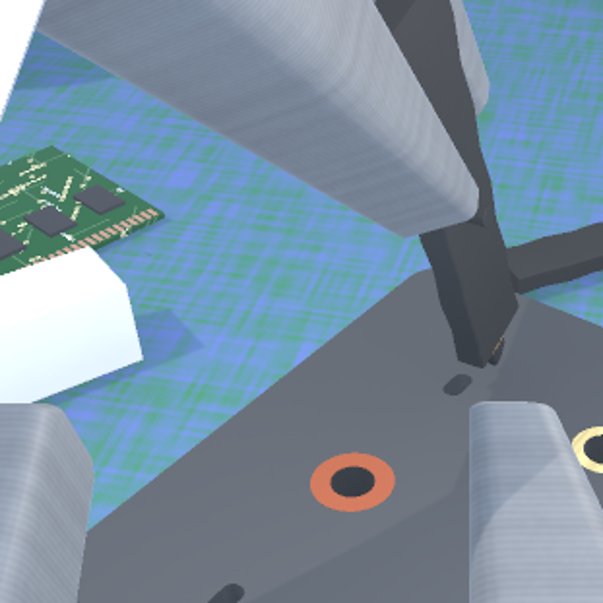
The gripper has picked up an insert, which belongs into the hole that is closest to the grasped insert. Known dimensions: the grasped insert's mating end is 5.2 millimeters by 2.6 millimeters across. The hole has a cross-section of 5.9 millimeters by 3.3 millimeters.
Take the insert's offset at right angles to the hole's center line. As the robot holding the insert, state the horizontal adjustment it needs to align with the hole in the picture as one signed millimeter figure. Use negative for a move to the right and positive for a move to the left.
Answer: +6.2 mm

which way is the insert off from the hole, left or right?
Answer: right

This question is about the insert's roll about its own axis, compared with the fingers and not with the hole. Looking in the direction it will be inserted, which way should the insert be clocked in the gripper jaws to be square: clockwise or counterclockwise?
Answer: Counterclockwise

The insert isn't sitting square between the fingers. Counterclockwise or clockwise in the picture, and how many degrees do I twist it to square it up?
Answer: Counterclockwise, 22°

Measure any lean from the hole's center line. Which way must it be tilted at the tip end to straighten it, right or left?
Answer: left

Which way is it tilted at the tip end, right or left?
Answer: right

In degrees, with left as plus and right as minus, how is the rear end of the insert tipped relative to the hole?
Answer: +10°

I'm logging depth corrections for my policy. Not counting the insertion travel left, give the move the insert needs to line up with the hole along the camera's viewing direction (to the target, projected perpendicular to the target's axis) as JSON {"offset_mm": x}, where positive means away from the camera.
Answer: {"offset_mm": -4.1}

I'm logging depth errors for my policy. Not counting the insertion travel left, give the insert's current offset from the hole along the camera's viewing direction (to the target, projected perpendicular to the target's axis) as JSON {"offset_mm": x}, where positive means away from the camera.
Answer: {"offset_mm": 4.1}

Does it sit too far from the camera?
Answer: Yes.

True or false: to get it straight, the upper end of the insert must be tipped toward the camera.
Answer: False
